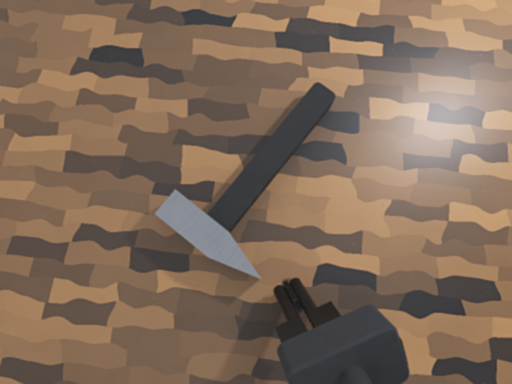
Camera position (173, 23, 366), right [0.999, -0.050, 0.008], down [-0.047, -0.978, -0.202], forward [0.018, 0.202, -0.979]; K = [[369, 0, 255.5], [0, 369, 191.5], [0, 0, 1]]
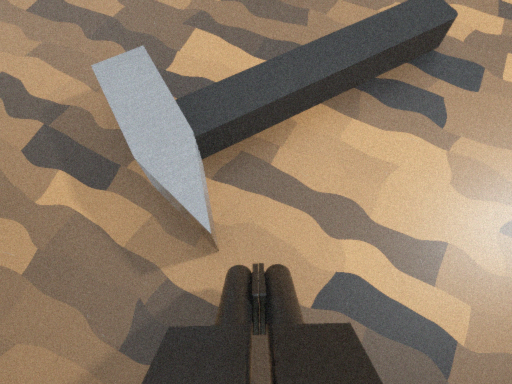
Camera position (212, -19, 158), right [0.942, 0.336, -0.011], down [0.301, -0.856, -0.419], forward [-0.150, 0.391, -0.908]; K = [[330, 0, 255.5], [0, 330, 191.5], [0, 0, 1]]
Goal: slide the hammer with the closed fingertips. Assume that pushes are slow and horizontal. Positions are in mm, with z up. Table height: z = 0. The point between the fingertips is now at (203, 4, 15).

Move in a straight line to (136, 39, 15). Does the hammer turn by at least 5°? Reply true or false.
true
